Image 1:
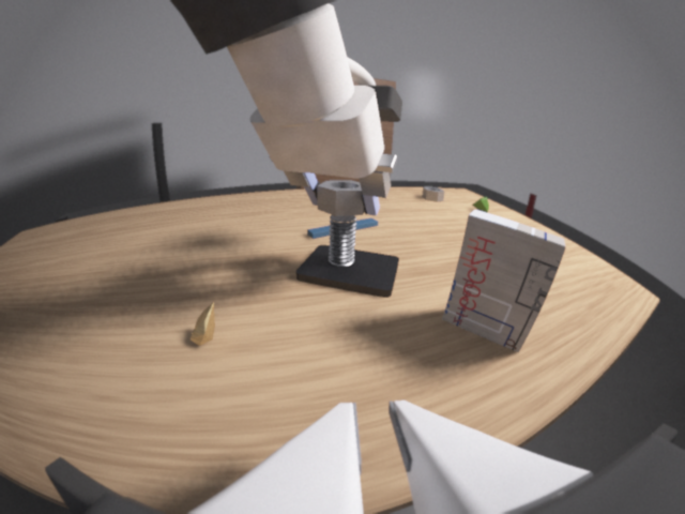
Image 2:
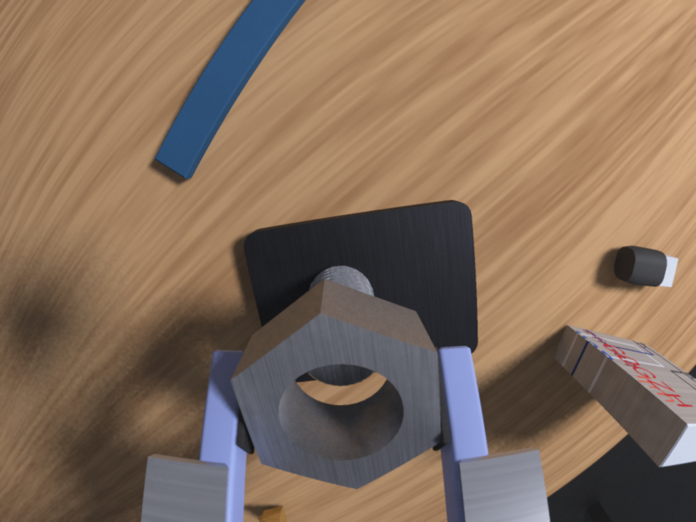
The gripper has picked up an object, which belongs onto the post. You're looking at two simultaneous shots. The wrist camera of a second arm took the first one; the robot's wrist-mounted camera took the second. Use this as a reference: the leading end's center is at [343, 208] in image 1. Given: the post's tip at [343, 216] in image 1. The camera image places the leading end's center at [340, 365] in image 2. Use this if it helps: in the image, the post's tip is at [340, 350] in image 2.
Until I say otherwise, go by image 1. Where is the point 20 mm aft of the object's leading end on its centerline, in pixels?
[344, 185]

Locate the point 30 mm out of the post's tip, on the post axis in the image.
[344, 182]

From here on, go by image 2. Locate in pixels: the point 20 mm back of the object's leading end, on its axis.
[341, 415]

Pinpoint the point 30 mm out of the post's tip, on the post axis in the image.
[340, 424]

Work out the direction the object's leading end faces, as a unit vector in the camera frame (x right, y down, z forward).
[-0.02, -0.25, 0.97]

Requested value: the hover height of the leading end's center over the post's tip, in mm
7.3 mm

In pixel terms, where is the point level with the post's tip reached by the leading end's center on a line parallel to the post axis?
[340, 350]

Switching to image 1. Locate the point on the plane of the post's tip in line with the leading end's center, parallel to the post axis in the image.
[343, 216]

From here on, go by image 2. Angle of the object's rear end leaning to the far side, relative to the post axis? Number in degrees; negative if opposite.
0

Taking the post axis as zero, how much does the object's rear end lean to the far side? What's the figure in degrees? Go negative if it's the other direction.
0
